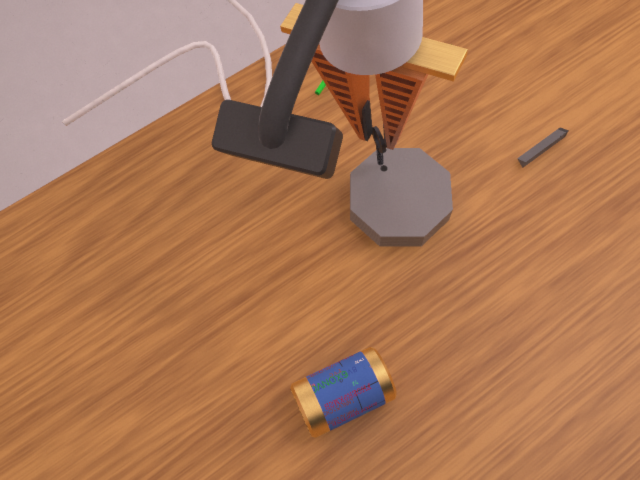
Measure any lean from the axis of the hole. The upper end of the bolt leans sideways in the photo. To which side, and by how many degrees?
Left, 6°

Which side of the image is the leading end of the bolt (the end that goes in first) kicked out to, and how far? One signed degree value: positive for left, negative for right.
-6°

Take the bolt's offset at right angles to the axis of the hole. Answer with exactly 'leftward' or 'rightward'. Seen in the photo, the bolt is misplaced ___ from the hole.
leftward

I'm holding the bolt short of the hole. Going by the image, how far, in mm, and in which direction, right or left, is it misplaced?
3.1 mm, left

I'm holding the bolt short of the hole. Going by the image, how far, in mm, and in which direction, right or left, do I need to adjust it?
3.1 mm, right

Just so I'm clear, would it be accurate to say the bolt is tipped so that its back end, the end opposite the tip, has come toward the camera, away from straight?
No

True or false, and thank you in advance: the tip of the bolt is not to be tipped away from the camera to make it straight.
False
